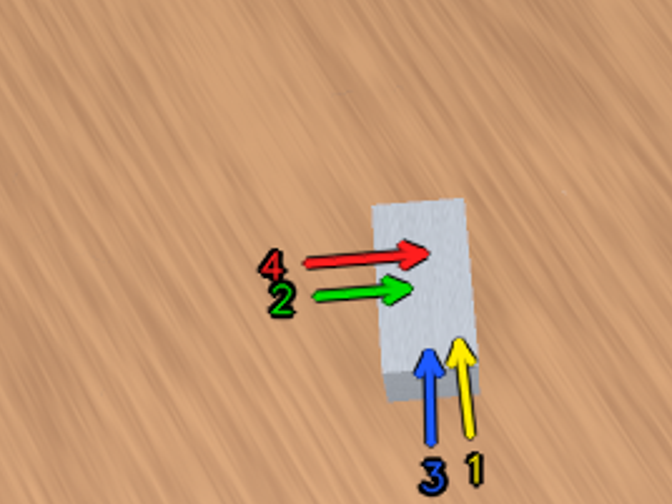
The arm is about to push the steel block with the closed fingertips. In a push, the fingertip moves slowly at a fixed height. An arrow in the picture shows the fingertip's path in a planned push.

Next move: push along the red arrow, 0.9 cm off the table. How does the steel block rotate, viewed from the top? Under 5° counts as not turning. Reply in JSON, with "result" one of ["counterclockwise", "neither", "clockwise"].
{"result": "clockwise"}
